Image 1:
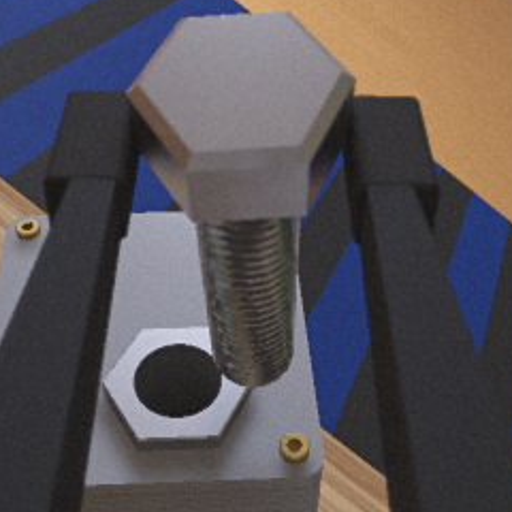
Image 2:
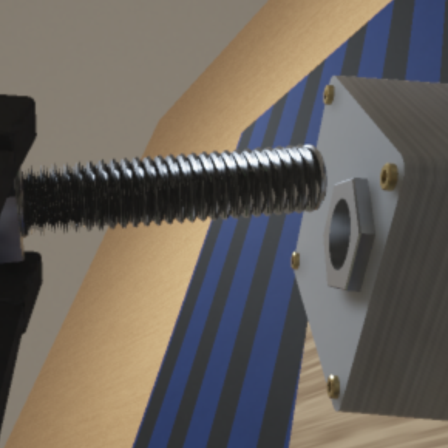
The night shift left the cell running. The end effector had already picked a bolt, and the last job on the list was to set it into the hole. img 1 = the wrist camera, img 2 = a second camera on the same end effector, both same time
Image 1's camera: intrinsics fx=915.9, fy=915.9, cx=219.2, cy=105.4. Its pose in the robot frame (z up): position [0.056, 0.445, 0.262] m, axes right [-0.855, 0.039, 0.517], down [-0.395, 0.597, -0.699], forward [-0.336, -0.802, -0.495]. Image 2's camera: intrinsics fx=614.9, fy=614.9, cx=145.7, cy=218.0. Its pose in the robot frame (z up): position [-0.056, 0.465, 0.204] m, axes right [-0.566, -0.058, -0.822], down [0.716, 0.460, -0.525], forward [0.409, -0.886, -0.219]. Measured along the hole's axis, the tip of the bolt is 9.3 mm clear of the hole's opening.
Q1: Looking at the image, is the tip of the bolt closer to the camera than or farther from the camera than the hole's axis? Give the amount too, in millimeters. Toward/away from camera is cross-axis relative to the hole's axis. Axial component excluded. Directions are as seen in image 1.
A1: 0.3 mm closer
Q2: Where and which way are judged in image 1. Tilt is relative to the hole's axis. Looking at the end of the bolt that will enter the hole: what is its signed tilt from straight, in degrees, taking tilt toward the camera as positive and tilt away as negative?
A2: -15°
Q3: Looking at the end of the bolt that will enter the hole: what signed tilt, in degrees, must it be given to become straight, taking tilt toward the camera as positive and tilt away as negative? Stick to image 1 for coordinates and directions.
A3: 15°
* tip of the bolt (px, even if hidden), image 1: (253, 349)
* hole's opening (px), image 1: (177, 379)
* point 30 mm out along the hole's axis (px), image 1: (173, 274)
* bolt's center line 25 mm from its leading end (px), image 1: (250, 288)
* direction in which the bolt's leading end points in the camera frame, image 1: [0.05, 0.63, 0.78]
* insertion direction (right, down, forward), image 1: [0.00, 0.80, 0.60]
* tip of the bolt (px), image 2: (312, 177)
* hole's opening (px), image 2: (339, 234)
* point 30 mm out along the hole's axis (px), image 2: (216, 224)
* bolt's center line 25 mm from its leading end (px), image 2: (208, 186)
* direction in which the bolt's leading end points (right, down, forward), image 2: [0.98, -0.09, 0.17]
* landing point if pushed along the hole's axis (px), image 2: (352, 180)
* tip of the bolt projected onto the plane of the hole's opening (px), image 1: (252, 380)
